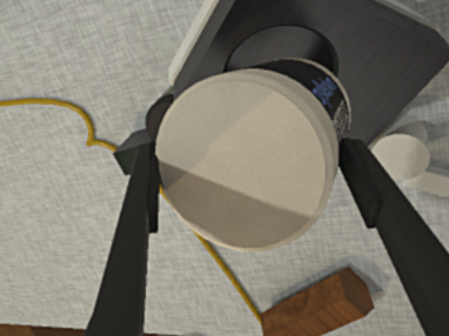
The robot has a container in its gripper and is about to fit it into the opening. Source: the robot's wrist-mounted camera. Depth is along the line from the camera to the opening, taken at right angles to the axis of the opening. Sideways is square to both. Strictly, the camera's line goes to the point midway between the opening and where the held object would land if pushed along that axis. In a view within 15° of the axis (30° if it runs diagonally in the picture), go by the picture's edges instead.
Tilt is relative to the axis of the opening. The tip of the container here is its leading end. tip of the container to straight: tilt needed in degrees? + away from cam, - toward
-35.0°
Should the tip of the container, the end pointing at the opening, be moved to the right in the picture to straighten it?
No
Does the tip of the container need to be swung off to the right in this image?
No.
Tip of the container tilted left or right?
Right
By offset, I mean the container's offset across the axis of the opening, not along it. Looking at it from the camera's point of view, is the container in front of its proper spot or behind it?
behind
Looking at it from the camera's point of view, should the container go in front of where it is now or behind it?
front
